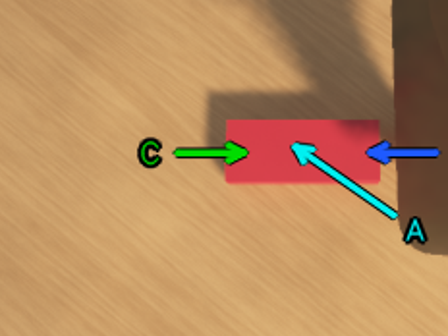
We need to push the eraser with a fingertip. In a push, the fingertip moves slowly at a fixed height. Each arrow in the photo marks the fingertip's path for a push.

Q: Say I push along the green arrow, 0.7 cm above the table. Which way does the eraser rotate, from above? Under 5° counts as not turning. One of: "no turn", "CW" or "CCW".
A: no turn

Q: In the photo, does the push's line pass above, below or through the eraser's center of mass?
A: Through it

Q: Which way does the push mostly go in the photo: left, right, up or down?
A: right
